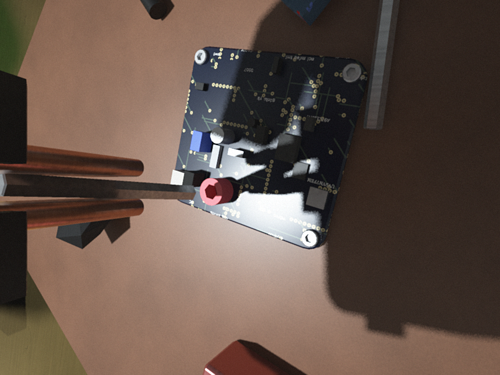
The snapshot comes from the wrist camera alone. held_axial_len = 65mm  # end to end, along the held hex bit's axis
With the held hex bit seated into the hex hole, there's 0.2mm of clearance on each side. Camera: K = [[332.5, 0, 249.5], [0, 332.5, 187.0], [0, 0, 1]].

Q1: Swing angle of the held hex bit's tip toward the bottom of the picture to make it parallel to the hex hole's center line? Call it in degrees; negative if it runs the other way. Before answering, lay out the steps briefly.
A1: Tip at [190, 192]
50 mm back along its center line: [64, 187]
If it were straight, that would be at [72, 203]
The difference has a component of 17.2 px toward the top of the picture
At about 3.64 px/mm, that's 17.2 / 3.64 = 4.7 mm
Its rear end leans asin(4.7 / 50) = 5° that way, so its tip points toward the bottom of the picture
Final answer: -5
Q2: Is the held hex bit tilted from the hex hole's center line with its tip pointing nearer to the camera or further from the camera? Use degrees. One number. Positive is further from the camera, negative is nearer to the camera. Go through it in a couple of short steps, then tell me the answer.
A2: Tip at [190, 192]
50 mm back along its center line: [64, 187]
If it were straight, that would be at [72, 203]
The difference has a component of 7.2 px further from the camera
At about 2.21 px/mm, that's 7.2 / 2.21 = 3.3 mm
Its rear end leans asin(3.3 / 50) = 4° that way, so its tip points nearer to the camera
Final answer: -4
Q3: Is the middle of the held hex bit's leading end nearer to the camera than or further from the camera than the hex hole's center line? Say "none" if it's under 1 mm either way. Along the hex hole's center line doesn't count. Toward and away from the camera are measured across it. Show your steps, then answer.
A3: Tip at [190, 192], hex hole at [210, 191]
Gap along the axis ≈ 11.8 mm
Pushed straight in, it lands at [208, 191]
Its miss has a component of 2.6 px further from the camera
Scale that way ≈ 1.88 px/mm
Offset = 2.6 / 1.88 = 1.4 mm
Final answer: further
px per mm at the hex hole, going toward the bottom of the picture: 2.3
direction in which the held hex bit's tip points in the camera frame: [0.55, 0.04, 0.83]
